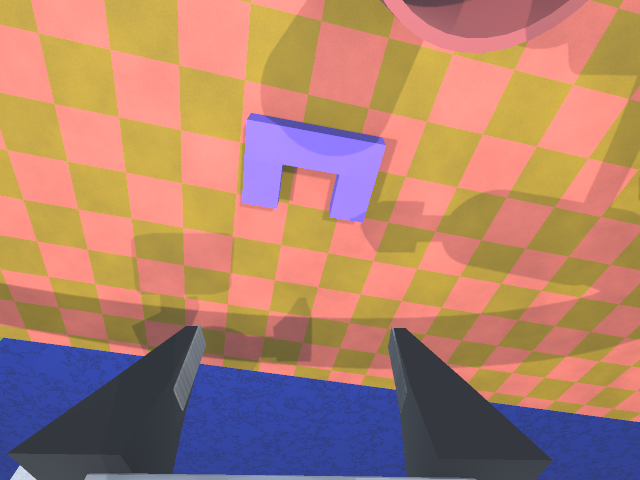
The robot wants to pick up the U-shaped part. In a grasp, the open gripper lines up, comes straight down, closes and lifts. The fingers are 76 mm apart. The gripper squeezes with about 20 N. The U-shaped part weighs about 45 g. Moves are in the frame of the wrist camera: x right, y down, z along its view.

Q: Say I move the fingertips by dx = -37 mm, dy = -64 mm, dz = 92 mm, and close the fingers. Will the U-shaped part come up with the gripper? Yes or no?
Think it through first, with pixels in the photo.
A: Open fingertips: (196, 203) and (307, 204)
Their height above the table: 10 mm
Way in: clear.
The fingers overlap it by 5 mm from their tips.
Width at the pads: 24 mm
Once gripped, the pads press on it about 5° from head-on.
Weight: about 45 g
Center of mass: (311, 165), 41 mm horizontally from the middle of where it's gripped
The pads can hold that.
Answer: Yes

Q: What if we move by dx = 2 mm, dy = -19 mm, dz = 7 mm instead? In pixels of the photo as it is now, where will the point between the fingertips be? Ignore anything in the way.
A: (302, 286)

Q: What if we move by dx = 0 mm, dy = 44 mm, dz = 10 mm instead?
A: (298, 430)
